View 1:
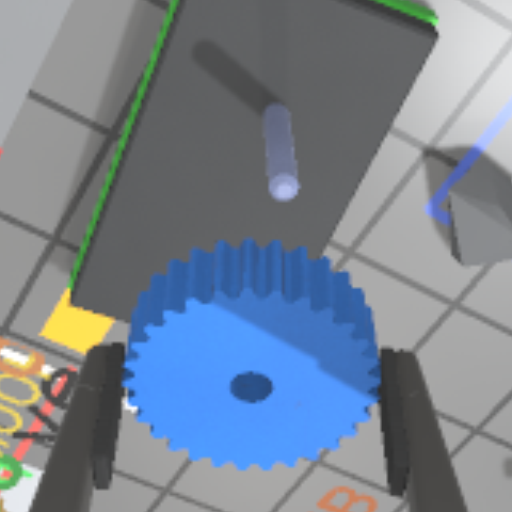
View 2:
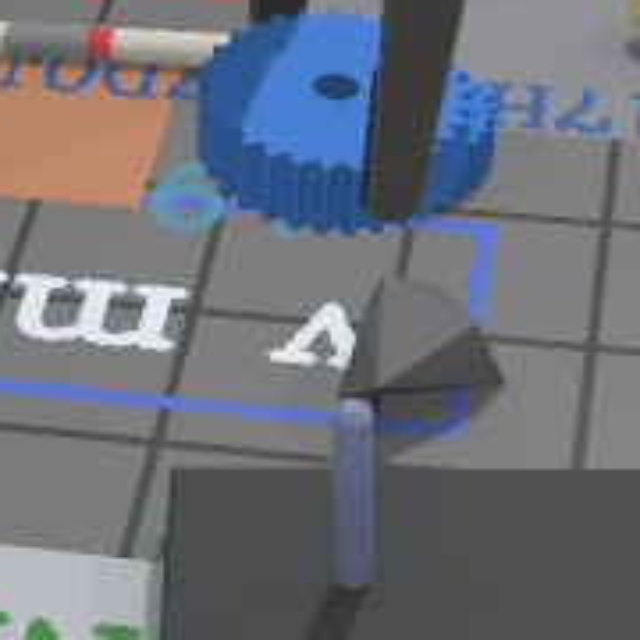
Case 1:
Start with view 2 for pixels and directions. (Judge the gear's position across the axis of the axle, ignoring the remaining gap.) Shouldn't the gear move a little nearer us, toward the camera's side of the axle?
No
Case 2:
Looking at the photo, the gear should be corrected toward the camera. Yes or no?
No
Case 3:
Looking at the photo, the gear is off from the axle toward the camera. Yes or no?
Yes
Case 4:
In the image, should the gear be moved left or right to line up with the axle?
Right
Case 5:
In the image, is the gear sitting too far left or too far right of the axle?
Left
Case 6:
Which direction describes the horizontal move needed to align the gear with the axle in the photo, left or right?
Right
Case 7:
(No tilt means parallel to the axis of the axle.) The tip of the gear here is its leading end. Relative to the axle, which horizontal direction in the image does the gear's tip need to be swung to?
Right
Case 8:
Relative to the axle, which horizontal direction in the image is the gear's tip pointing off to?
Left
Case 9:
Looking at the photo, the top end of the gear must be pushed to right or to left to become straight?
left
